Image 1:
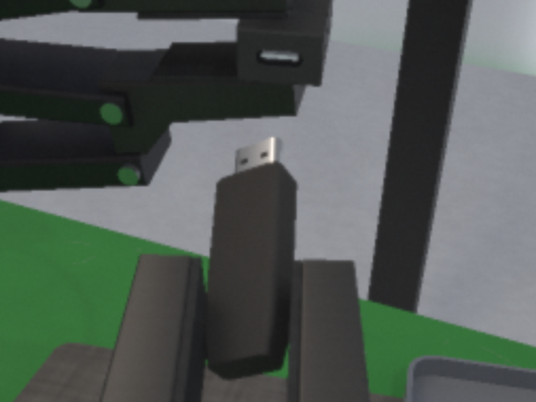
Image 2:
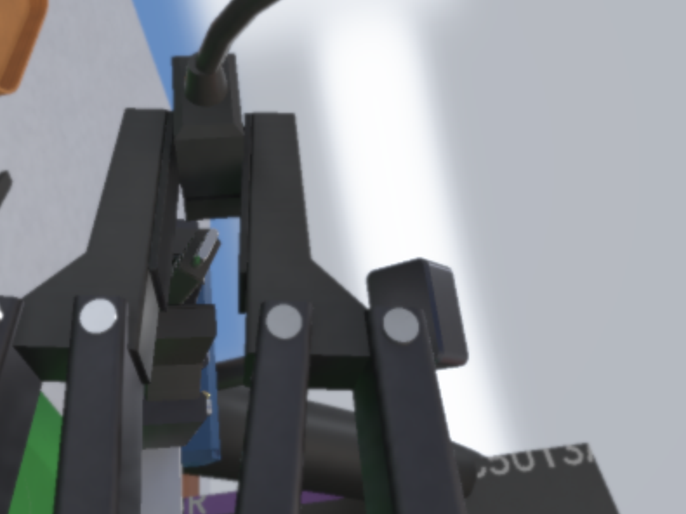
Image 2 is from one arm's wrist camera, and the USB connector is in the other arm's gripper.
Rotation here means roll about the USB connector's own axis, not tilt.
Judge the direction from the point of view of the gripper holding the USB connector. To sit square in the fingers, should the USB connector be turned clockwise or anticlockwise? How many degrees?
Clockwise, 28°
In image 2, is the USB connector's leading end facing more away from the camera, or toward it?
Toward
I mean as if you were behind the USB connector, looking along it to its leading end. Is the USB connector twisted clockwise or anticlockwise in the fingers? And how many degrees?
Anticlockwise, 28°
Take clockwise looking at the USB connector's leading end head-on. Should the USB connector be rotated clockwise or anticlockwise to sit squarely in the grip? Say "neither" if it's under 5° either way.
Anticlockwise
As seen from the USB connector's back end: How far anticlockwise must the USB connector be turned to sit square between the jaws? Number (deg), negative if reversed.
-28
